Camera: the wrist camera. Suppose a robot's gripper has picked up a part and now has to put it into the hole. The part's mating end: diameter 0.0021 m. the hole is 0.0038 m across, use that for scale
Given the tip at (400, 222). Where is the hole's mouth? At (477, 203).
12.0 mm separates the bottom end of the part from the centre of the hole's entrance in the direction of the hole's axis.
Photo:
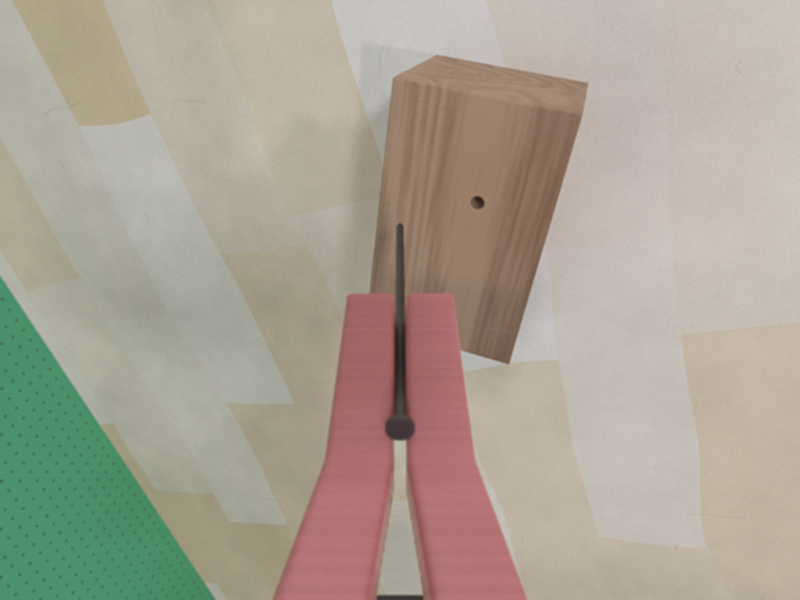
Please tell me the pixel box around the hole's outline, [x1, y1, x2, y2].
[470, 196, 484, 209]
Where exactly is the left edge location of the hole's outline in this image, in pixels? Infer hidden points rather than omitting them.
(470, 202)
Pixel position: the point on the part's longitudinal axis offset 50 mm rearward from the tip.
(400, 333)
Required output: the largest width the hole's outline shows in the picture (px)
14 px
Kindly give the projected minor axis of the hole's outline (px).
13 px
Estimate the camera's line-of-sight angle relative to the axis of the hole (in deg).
22.9 deg
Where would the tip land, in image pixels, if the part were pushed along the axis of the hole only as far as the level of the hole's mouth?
(413, 206)
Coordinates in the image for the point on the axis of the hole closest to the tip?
(468, 219)
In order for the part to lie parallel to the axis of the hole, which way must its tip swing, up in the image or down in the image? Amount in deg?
down, 1.3 deg
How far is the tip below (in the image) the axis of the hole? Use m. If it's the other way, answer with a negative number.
+0.003
